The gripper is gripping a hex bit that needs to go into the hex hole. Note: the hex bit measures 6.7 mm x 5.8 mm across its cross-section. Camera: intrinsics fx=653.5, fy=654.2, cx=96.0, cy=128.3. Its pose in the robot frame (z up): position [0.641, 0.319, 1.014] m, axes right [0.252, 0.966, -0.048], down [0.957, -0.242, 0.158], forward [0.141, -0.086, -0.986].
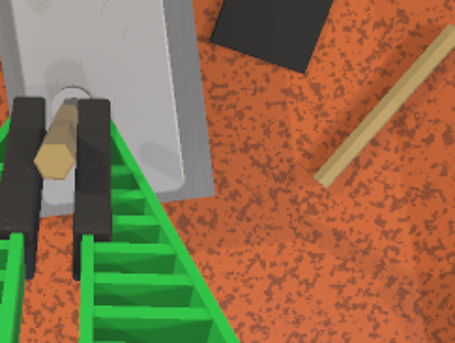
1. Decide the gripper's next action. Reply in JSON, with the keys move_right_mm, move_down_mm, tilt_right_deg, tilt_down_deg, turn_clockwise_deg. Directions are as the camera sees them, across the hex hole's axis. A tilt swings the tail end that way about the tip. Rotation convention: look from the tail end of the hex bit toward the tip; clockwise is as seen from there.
{"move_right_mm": 0.1, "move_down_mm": 0.0, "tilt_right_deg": -4, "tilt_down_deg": 2, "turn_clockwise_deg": -10}
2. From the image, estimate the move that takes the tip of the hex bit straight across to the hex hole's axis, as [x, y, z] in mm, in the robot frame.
[0.0, 0.1, 0.0]
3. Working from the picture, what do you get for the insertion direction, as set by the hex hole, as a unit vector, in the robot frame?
[0.00, 0.00, -1.00]
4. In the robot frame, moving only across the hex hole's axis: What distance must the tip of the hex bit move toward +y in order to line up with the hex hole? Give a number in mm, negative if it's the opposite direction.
0
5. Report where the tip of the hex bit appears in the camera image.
(67, 115)
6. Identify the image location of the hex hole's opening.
(72, 108)
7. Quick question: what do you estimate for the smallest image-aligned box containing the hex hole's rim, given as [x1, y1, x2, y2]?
[60, 97, 83, 119]
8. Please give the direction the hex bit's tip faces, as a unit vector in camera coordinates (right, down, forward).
[-0.01, -0.13, 0.99]
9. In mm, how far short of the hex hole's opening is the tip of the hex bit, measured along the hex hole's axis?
Can't tell exactly when looking along the axis: probably 0 to 18 mm. A look from the side would help.
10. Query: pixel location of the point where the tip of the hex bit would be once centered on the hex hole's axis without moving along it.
(67, 115)
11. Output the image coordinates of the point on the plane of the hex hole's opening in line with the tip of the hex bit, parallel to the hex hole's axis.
(71, 108)
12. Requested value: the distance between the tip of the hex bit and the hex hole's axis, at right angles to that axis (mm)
0 mm
